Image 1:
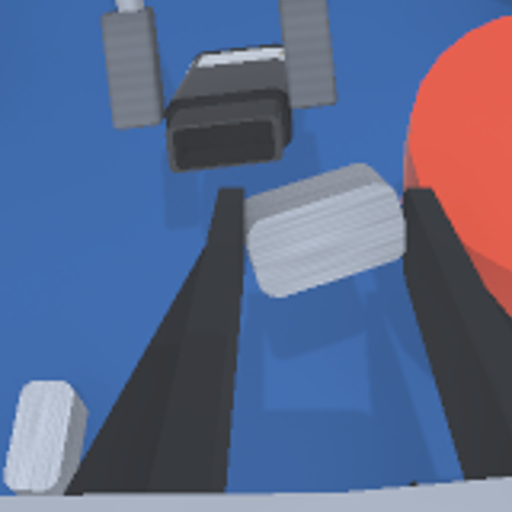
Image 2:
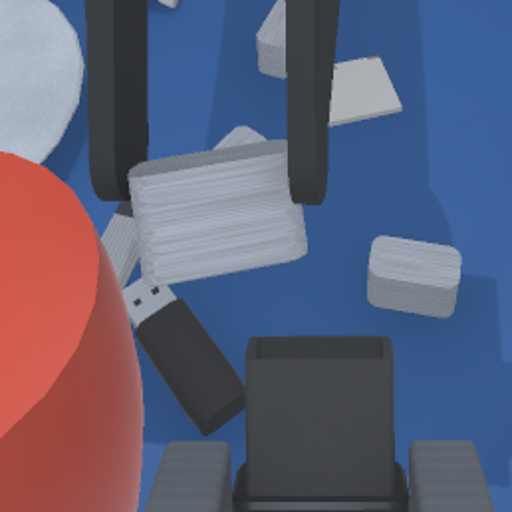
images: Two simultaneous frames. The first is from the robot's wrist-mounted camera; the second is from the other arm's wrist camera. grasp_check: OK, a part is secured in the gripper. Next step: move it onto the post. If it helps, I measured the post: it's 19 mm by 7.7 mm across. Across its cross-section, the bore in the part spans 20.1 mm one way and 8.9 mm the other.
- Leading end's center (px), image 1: (313, 215)
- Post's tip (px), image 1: (224, 144)
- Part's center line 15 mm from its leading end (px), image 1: (328, 239)
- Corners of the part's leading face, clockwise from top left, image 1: (233, 201), (372, 157), (391, 228), (253, 273)
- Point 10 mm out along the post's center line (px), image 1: (220, 157)
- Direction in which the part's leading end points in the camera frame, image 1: [-0.17, -0.04, 0.99]
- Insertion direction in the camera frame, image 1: [-0.04, -0.06, 1.00]
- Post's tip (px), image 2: (319, 347)
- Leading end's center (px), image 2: (225, 261)
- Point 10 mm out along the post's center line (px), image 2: (318, 271)
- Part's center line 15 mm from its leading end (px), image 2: (211, 157)
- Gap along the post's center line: 8 mm
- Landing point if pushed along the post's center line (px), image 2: (226, 315)
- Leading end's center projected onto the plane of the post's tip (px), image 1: (312, 202)
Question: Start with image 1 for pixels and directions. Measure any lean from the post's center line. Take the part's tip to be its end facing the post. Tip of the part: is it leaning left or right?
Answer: Left.
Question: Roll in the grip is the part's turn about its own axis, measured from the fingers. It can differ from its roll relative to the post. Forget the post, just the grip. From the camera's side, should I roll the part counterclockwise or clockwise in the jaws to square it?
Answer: clockwise
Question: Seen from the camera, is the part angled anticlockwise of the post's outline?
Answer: Yes
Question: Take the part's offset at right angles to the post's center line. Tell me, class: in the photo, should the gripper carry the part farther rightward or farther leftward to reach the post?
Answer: It should carry it farther leftward.
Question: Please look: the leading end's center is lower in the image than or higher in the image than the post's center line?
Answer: Lower
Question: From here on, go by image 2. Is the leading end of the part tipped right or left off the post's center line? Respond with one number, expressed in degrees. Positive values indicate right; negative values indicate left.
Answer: 8
